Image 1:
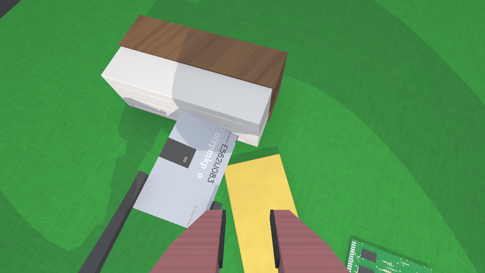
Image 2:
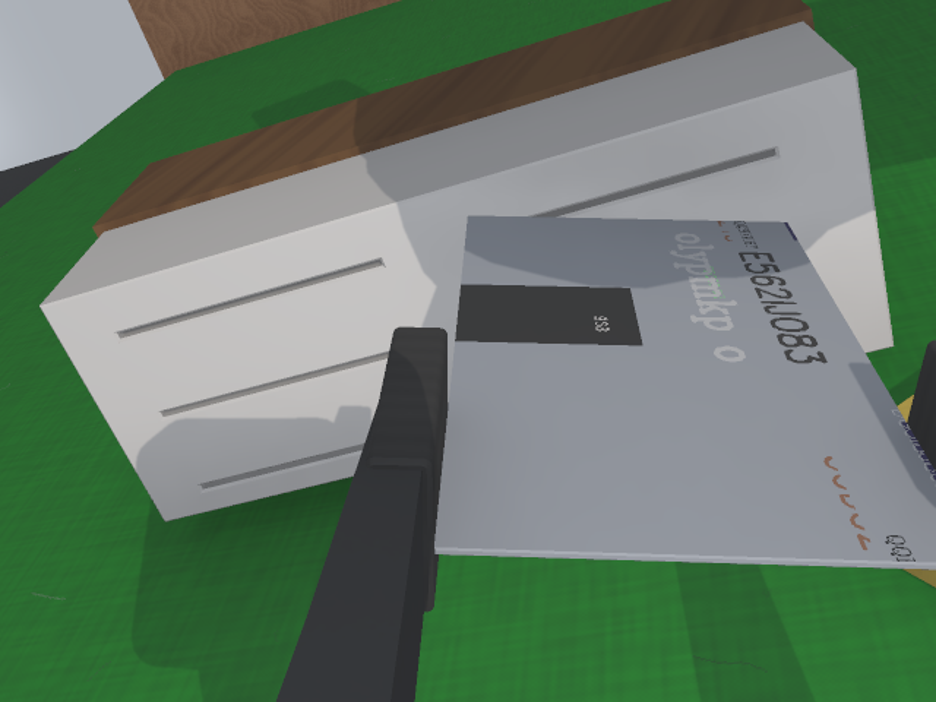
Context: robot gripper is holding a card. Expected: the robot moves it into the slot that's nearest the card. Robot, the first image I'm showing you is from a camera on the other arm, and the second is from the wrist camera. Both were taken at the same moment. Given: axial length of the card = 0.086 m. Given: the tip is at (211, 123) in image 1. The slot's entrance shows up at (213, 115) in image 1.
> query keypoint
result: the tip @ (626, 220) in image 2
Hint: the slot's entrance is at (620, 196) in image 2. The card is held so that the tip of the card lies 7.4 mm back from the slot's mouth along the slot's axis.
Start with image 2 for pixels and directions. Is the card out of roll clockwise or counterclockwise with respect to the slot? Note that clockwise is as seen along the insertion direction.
Clockwise
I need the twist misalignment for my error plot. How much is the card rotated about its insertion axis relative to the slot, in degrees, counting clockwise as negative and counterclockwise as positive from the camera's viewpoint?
-18°
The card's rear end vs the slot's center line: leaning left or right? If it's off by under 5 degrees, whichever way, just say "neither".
neither
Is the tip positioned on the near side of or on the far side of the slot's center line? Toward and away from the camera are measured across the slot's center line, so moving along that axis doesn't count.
Far side
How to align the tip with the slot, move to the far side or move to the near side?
Near side
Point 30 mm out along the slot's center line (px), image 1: (200, 145)
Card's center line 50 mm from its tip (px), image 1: (187, 176)
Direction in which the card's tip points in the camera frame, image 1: [0.34, -0.87, 0.35]
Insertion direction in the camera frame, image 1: [0.34, -0.87, 0.35]
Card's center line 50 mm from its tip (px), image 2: (663, 371)
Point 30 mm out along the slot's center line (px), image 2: (638, 269)
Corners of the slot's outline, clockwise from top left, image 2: (477, 233), (769, 151), (770, 158), (479, 239)
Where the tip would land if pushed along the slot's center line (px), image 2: (622, 204)
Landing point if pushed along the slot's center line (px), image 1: (214, 116)
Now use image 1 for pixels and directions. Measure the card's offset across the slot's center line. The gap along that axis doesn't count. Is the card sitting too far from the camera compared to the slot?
Yes
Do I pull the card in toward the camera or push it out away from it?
Pull it in toward the camera, 1 mm.
